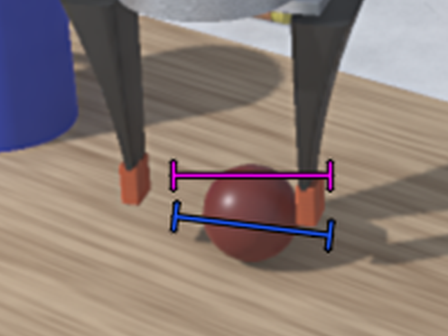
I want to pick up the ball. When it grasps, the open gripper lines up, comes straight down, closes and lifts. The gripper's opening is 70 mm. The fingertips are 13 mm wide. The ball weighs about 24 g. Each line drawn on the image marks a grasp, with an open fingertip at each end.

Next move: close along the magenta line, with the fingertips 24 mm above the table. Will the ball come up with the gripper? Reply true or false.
false
